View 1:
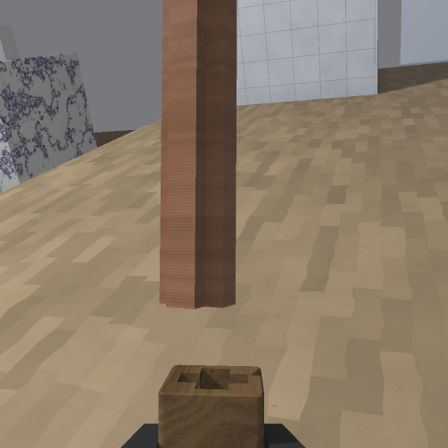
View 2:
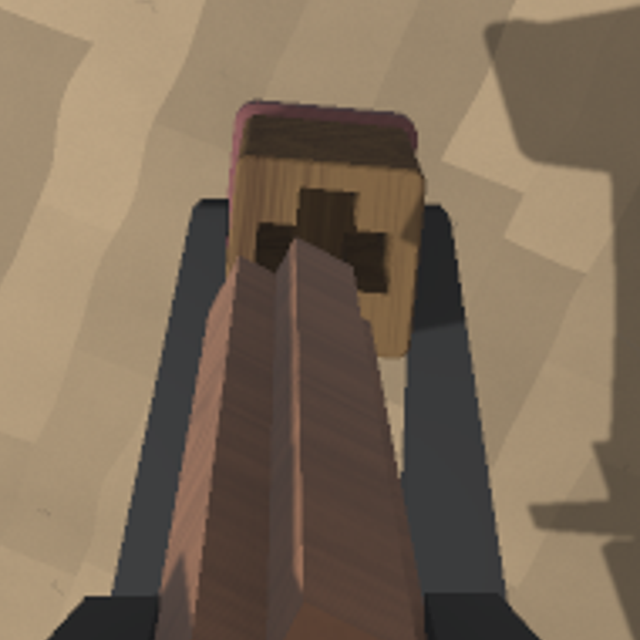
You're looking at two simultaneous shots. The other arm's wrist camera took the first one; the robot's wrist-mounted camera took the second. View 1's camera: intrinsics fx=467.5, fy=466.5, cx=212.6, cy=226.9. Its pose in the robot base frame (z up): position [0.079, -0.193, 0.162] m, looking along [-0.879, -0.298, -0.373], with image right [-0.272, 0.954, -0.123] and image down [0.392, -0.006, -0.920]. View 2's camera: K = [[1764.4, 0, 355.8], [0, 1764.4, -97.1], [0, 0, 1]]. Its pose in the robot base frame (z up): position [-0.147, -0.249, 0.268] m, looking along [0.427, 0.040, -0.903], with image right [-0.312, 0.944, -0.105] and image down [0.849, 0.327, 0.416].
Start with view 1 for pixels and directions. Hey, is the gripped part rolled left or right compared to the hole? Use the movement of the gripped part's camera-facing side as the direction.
left
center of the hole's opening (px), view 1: (213, 378)
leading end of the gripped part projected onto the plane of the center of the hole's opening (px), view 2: (290, 278)
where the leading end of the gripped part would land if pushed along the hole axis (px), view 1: (197, 381)
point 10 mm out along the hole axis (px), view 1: (213, 338)
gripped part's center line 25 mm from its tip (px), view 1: (198, 203)
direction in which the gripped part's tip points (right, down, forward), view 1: [-0.01, 1.00, -0.03]
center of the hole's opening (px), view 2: (323, 258)
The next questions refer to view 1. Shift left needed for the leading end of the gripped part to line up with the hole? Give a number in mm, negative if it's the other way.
-4
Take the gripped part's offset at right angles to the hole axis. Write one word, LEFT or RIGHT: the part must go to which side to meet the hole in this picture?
RIGHT
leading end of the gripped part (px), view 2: (289, 317)
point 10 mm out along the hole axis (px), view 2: (324, 276)
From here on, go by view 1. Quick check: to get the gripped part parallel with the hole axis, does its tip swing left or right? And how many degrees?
0°
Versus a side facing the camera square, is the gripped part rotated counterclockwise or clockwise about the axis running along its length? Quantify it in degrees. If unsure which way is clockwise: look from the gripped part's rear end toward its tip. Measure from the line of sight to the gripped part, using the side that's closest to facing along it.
27° clockwise
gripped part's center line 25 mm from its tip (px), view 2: (290, 378)
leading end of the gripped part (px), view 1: (197, 303)
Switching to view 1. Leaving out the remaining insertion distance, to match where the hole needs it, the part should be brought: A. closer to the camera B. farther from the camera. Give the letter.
B
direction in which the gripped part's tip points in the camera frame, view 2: [-0.04, -0.02, 1.00]
